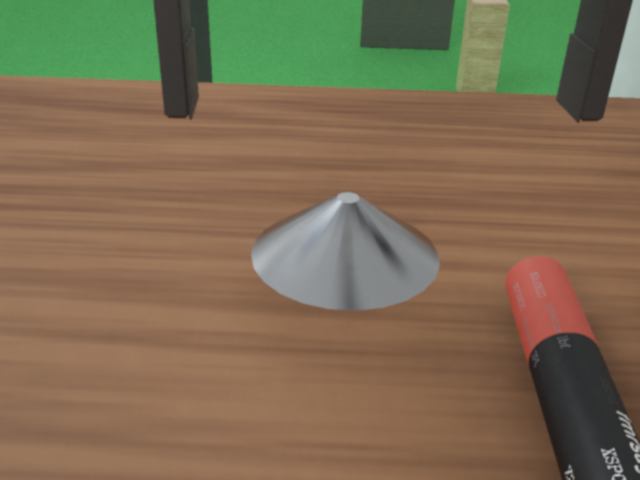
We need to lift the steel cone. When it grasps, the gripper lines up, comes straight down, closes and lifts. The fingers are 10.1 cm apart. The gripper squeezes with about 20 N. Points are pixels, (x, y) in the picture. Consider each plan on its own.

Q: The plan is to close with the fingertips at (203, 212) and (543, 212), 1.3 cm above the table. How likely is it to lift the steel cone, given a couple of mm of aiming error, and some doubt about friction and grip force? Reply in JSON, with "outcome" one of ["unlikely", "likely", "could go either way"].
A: {"outcome": "unlikely"}

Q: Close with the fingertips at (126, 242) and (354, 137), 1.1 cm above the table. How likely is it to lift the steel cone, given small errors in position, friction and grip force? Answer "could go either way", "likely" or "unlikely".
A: unlikely
